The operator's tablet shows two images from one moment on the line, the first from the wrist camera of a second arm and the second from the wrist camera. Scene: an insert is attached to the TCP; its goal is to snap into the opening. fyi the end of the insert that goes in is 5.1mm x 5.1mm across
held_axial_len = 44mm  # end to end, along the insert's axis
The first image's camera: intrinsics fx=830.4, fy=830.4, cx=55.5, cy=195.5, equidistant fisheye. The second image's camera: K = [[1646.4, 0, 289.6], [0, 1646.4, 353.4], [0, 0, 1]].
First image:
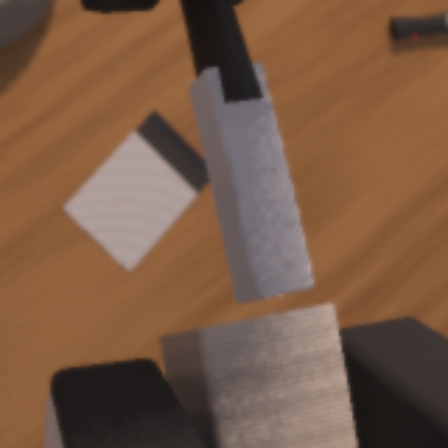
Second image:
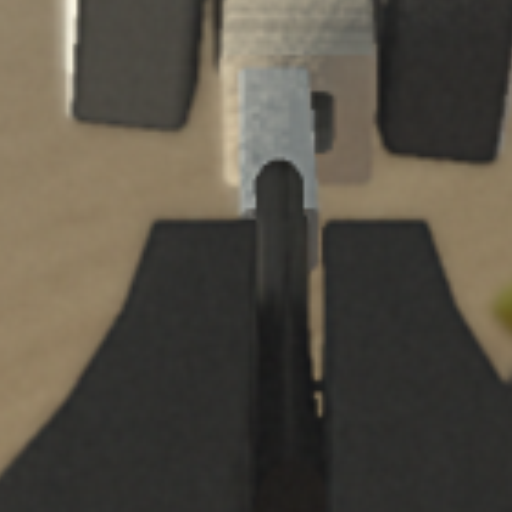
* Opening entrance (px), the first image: [242, 321]
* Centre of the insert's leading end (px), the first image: [275, 296]
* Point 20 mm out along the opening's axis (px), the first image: [197, 87]
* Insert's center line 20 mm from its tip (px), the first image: [219, 56]
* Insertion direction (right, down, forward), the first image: [0.16, 0.97, -0.20]
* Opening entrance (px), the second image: [298, 122]
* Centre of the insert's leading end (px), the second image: [273, 96]
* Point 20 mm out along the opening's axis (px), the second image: [299, 284]
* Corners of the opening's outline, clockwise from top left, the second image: [262, 91], [334, 91], [333, 152], [263, 152]
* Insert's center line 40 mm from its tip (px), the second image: [290, 472]
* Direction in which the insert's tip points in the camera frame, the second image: [-0.03, -0.63, 0.77]
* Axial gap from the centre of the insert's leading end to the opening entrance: 1 mm
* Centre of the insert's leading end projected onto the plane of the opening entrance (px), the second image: [274, 86]
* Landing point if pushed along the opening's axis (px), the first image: [278, 313]
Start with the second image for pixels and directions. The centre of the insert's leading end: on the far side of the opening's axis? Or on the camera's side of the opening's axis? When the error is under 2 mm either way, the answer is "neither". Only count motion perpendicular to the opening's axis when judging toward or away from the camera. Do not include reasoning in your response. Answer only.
Camera's side
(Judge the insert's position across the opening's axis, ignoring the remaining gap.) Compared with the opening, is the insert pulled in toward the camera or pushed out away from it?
Pulled in
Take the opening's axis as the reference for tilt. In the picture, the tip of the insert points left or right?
left
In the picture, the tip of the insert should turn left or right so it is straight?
right
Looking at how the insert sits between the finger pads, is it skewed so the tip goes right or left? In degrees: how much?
Left, 2 degrees
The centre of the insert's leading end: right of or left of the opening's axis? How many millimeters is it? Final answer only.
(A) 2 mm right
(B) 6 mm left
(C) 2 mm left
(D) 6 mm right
C
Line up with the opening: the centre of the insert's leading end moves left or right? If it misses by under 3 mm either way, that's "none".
none
